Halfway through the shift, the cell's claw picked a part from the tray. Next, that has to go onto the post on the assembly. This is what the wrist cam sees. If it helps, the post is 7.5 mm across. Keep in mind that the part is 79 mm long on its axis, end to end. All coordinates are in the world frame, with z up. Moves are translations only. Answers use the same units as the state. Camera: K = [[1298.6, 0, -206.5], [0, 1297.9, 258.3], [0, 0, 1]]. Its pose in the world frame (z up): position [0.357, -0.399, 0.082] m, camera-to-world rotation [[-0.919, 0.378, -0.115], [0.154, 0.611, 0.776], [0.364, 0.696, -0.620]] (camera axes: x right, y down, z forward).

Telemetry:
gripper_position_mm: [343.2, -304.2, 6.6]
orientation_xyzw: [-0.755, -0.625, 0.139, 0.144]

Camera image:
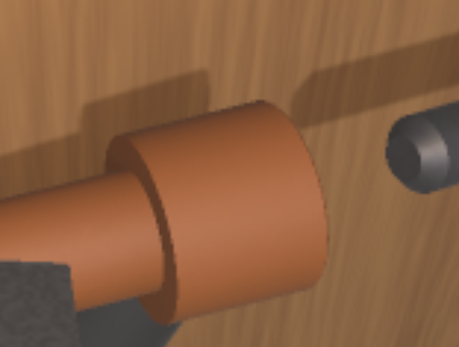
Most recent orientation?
[-0.755, -0.625, 0.139, 0.144]
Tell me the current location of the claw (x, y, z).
[343.2, -304.2, 6.6]
